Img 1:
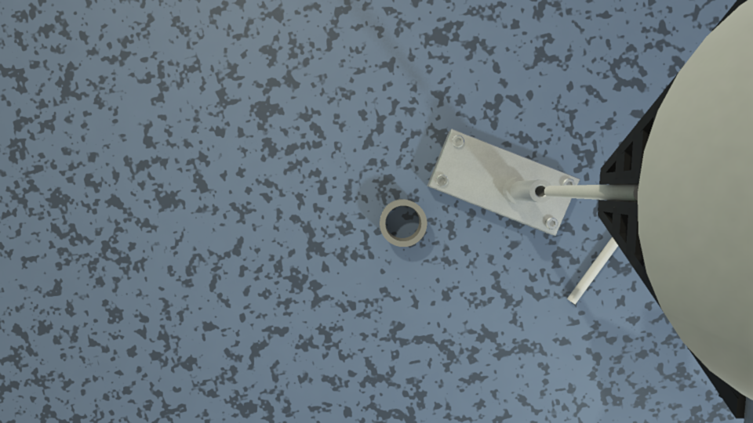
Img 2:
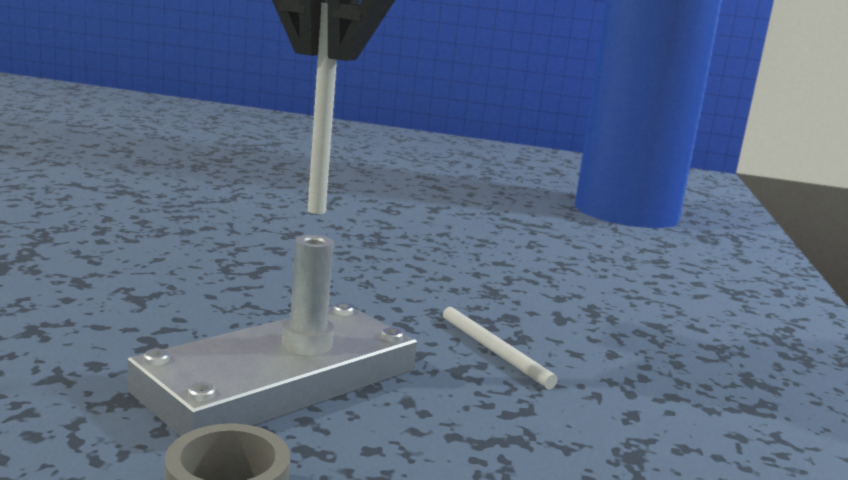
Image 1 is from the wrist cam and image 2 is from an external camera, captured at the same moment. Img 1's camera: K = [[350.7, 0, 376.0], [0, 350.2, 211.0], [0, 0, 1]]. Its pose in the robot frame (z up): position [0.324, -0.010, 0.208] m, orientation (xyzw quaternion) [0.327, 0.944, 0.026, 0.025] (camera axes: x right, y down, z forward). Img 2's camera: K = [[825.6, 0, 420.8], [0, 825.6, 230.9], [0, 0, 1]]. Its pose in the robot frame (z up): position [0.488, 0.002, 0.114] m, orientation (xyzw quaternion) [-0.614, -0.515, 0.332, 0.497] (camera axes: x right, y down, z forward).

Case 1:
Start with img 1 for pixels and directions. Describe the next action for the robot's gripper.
It's lined up and straight, so push it straight in.
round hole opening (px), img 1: (541, 191)
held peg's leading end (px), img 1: (549, 191)
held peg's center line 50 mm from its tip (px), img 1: (627, 192)
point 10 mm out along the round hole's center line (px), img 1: (551, 191)
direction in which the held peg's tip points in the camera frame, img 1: [0.03, -0.07, 1.00]
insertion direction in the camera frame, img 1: [0.03, -0.07, 1.00]
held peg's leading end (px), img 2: (316, 211)
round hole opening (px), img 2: (314, 240)
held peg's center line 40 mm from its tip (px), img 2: (326, 65)
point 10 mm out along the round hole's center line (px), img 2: (316, 206)
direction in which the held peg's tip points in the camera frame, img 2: [-0.10, 0.95, 0.29]
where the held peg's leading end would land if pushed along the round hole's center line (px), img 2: (314, 240)
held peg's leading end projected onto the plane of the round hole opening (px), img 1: (541, 191)
